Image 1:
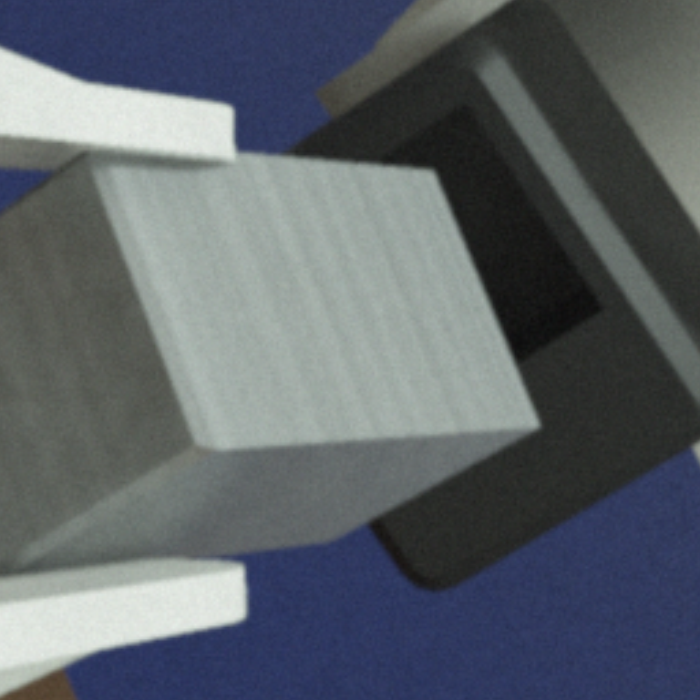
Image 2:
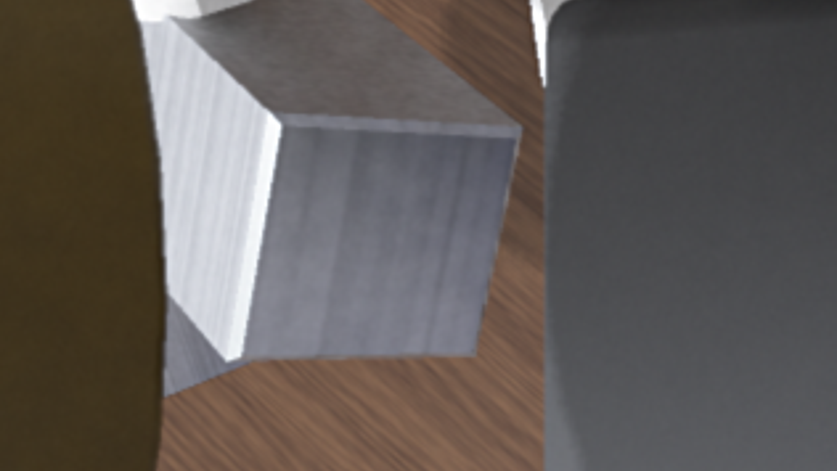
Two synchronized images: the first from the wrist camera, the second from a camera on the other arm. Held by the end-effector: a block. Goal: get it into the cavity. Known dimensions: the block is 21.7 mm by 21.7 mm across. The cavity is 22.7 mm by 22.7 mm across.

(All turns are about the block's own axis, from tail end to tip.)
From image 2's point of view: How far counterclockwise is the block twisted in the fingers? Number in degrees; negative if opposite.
-25
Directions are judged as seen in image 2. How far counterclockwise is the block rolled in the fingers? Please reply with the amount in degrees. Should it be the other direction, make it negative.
-25
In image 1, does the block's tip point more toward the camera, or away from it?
away
